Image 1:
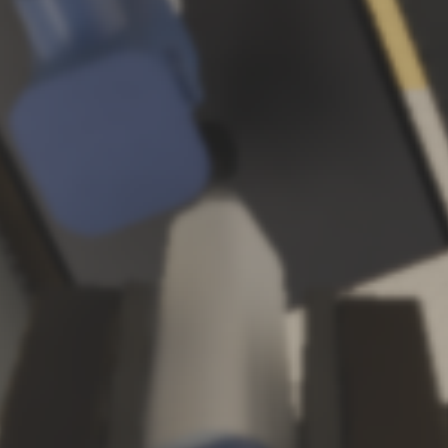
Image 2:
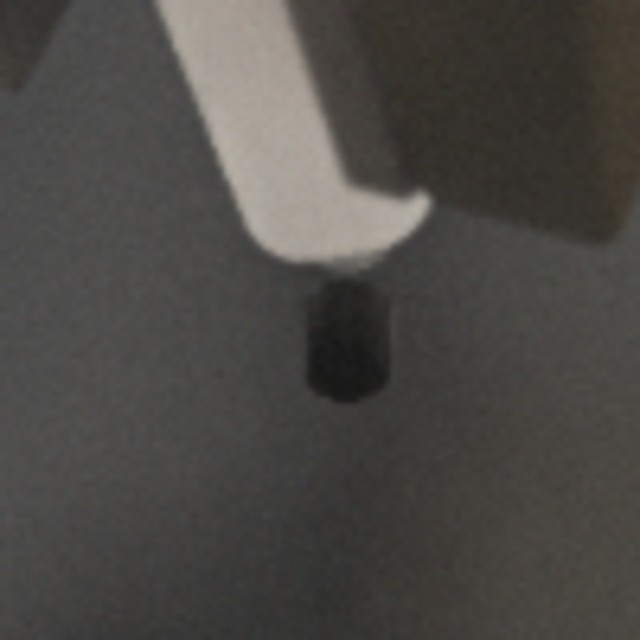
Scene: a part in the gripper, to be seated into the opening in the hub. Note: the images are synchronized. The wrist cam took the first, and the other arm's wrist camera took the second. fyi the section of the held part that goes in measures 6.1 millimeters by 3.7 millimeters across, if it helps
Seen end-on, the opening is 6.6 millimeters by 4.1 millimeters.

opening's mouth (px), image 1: (214, 151)
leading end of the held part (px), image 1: (227, 214)
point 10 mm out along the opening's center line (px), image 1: (219, 195)
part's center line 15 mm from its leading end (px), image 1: (225, 320)
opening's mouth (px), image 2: (347, 339)
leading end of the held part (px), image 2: (347, 208)
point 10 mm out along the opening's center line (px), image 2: (345, 196)
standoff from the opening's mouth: 11.1 mm
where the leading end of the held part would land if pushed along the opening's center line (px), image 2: (349, 368)
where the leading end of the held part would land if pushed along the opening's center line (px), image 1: (220, 164)
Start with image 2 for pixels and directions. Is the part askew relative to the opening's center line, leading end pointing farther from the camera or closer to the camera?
farther
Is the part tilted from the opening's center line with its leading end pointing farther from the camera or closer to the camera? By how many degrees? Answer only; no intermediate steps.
7.7 degrees farther
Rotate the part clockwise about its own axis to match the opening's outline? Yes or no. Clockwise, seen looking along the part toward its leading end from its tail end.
yes
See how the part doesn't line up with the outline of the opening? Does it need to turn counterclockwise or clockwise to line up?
clockwise
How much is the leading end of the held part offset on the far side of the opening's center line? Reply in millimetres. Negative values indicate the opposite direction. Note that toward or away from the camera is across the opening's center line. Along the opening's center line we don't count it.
-1.5
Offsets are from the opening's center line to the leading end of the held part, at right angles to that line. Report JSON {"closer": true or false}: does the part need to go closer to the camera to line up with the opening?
{"closer": false}
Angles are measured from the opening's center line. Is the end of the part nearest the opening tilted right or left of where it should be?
right
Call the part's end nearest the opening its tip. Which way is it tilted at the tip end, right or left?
right
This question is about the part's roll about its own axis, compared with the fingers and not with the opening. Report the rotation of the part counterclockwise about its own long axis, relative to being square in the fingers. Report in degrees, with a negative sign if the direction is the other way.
29.6
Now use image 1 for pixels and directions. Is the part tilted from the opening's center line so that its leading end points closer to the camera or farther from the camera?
closer
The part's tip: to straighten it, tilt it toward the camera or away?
Away, by 9.4°.
